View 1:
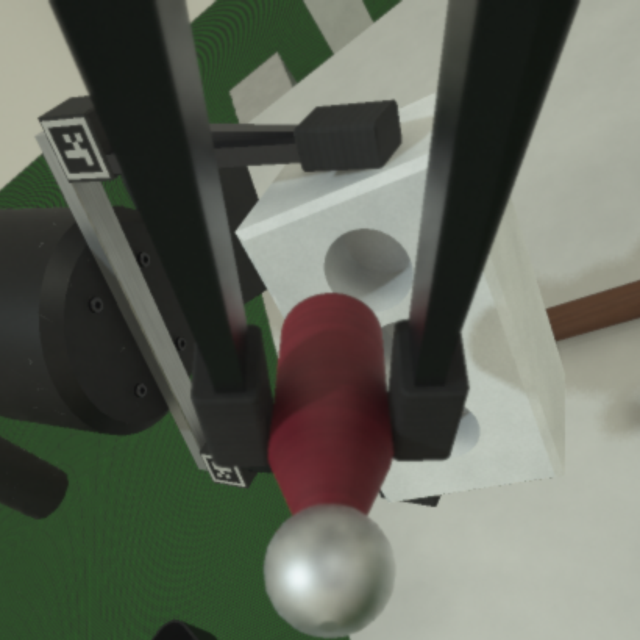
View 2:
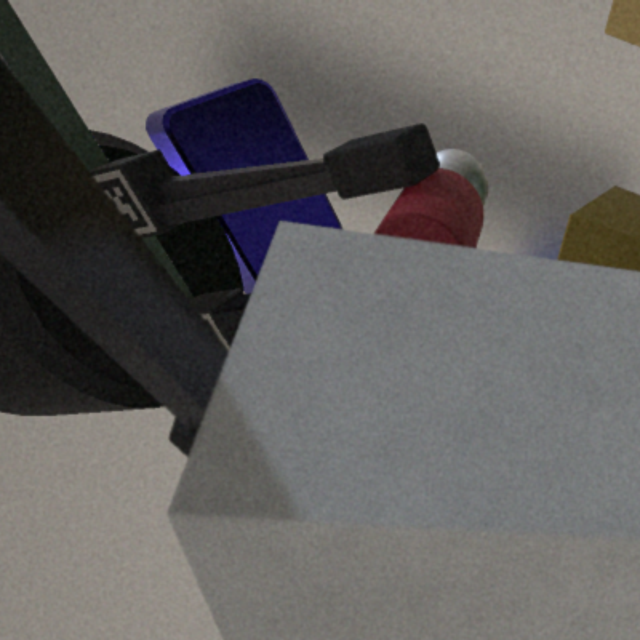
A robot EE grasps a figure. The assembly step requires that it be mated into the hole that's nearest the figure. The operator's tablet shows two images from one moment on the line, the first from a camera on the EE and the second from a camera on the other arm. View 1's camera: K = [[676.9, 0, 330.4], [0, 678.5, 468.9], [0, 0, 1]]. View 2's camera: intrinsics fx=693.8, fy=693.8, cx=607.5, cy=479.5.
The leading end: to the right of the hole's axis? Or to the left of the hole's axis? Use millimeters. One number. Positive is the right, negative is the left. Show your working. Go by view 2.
Leading end at (418, 264), hole at (428, 378)
Gap along the axis ≈ 35.4 mm
Pushed straight in, it lands at (400, 384)
Its miss has a component of 27.2 px to the left
Scale that way ≈ 6.09 px/mm
Offset = 27.2 / 6.09 = 4.5 mm
So: -4.5
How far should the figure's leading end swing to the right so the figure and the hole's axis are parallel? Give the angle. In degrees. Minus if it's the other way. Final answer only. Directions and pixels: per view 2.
6
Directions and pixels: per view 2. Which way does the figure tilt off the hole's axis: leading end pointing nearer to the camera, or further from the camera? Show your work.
Leading end at (418, 264)
50 mm back along its center line: (451, 193)
If it were straight, that would be at (435, 146)
The difference has a component of 39.5 px further from the camera
At about 3.73 px/mm, that's 39.5 / 3.73 = 10.6 mm
Its rear end leans asin(10.6 / 50) = 12° that way, so its leading end points nearer to the camera
So: nearer
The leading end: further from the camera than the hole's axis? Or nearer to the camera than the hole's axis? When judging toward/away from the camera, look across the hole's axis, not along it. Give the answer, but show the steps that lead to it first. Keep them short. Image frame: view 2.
View 2: leading end at (418, 264), hole at (428, 378)
View 1: leading end at (331, 336), hole at (368, 272)
Let g be the gap along the axis, d the offset away from view 2's camera, and s the offset to the right in view 2
s ≈ -4.5 mm
In view 2 it looks 22.6 mm out along the axis: 0.69 g - 0.73 d - 0.02 s = 22.6
In view 1 it looks -1.8 mm across the axis (right is positive): 0.65 d + 0.76 s = -1.8
Solving: g = 35.3 mm, d = 2.5 mm
So: further
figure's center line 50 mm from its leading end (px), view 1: (330, 530)
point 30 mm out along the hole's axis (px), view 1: (338, 343)
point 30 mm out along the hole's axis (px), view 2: (440, 274)
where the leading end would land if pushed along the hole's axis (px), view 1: (367, 252)
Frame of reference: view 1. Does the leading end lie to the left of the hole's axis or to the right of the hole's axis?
left
